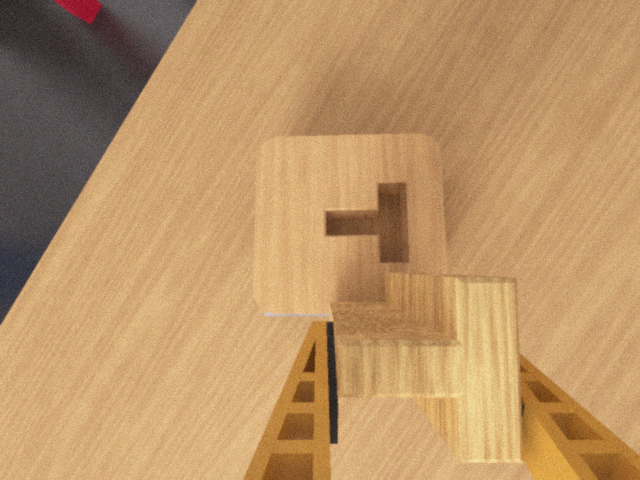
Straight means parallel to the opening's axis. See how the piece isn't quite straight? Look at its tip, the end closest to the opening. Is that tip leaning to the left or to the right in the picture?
Left

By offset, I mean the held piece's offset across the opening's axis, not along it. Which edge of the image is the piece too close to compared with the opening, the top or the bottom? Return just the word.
bottom

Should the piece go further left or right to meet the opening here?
left

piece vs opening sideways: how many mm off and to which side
1.3 mm, right

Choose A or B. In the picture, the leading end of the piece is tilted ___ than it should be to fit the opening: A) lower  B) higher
B

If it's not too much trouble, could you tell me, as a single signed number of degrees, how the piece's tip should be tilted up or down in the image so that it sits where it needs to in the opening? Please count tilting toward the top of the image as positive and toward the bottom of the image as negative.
-6°
